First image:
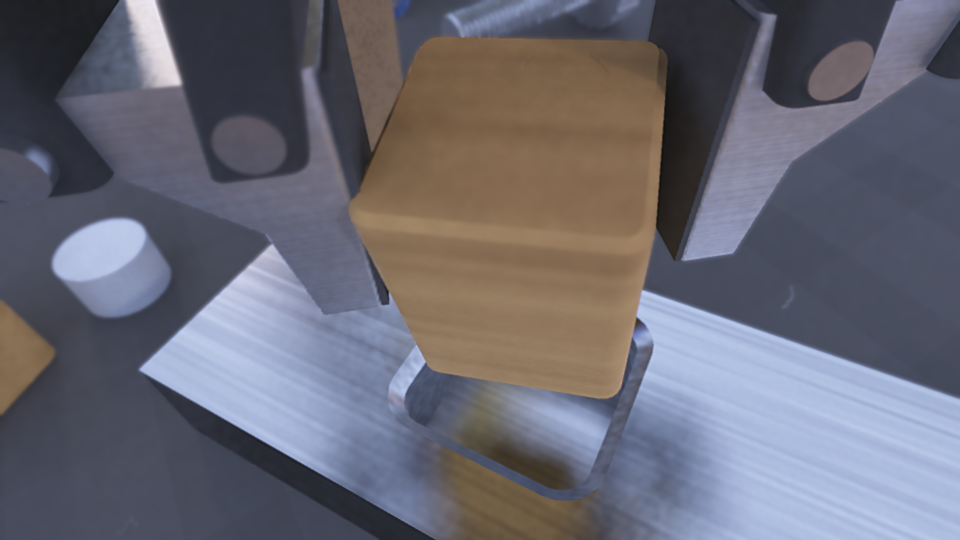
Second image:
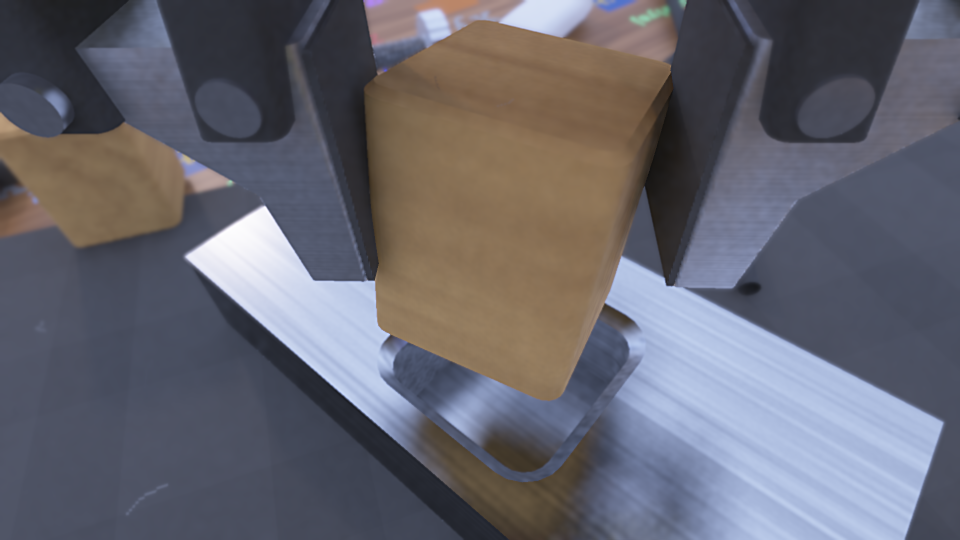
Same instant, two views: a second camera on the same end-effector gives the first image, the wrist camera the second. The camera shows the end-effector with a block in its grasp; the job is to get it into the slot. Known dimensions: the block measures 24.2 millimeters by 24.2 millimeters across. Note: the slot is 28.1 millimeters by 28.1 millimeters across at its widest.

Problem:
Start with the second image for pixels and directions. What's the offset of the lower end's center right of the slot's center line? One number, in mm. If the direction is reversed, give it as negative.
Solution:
-1
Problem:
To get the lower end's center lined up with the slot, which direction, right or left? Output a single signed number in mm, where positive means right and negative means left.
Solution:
1
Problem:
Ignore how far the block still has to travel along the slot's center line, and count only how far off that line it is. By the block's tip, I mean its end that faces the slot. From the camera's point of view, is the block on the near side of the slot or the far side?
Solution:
The near side.
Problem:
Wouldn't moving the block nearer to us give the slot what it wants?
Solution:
No
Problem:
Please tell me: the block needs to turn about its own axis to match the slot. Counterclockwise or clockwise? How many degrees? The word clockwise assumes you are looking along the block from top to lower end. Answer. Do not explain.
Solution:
Clockwise, 14 degrees
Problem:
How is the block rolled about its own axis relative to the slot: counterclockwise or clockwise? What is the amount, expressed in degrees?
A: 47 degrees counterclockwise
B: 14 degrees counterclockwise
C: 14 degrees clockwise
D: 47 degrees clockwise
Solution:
B
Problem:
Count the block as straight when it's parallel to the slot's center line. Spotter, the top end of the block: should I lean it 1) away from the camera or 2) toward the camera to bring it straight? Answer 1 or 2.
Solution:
2
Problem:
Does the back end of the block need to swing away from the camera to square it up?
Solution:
No
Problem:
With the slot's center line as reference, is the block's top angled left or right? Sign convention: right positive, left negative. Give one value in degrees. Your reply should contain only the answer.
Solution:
7
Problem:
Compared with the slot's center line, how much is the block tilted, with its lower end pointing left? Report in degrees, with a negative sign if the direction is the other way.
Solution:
7
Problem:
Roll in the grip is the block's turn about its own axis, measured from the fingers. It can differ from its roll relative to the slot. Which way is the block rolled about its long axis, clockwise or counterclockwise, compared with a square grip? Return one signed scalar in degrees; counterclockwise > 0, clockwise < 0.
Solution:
-22
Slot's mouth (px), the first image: (523, 364)
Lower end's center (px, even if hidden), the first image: (533, 301)
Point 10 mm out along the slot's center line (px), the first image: (525, 324)
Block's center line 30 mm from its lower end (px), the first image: (516, 128)
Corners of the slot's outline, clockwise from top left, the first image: (483, 269), (647, 329), (579, 496), (390, 403)
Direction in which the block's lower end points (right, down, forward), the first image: [0.13, 0.54, 0.83]
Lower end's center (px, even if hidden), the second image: (500, 305)
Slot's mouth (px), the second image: (511, 348)
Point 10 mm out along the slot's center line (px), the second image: (511, 306)
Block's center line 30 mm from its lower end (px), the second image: (533, 81)
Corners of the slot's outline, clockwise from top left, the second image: (378, 360), (497, 252), (642, 336), (529, 480)
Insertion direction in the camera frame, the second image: [0.04, 0.67, 0.74]
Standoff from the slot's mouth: 12 mm
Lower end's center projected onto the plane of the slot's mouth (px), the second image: (501, 357)
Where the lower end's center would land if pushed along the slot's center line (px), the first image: (531, 353)
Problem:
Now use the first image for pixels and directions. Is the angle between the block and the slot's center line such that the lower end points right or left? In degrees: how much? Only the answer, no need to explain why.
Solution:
Right, 4 degrees
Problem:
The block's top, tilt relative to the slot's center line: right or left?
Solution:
Left
